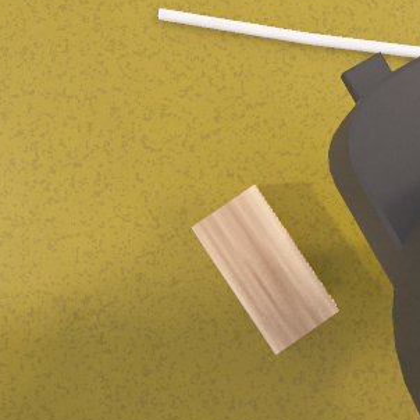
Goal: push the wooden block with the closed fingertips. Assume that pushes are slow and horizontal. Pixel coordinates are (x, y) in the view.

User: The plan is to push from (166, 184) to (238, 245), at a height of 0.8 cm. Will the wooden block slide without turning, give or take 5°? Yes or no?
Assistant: Yes
